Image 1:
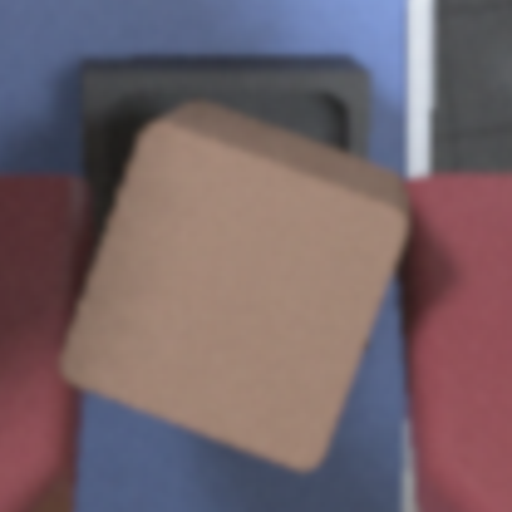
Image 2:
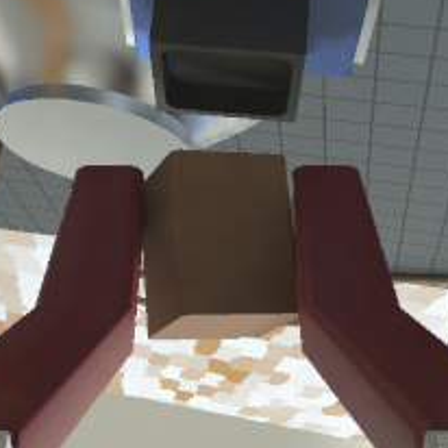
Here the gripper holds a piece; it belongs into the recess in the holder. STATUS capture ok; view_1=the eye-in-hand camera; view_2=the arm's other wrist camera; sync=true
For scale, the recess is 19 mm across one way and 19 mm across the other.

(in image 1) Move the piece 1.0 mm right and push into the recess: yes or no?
No. That move goes the wrong way. Swing the piece's rear end 10° right and 4° down in the image, pivoting on its leading end. Twist it 20° counterclockwise, as seen from its rear end. Move the piece 1.0 mm left. Then guide it straight in.

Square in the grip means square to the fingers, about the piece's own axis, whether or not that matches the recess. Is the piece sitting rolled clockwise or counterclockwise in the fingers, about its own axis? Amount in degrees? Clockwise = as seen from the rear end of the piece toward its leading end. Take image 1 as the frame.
Clockwise, 20°
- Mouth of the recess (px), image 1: [228, 213]
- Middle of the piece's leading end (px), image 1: [259, 248]
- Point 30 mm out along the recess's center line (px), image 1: [267, 297]
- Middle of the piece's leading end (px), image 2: [210, 172]
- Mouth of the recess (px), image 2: [226, 84]
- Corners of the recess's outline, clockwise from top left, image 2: [160, 48], [294, 59], [285, 117], [165, 107]
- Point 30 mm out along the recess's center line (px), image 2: [207, 278]
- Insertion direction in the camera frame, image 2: [0.09, -0.89, 0.44]
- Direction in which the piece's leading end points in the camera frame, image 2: [-0.08, -0.92, 0.38]
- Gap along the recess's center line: 14.3 mm
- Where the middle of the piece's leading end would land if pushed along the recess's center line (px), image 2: [219, 84]
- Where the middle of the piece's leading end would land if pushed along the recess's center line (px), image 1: [241, 212]

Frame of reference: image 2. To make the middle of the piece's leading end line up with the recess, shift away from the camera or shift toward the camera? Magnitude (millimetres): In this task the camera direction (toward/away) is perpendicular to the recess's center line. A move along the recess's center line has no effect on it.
Toward, 0.1 mm
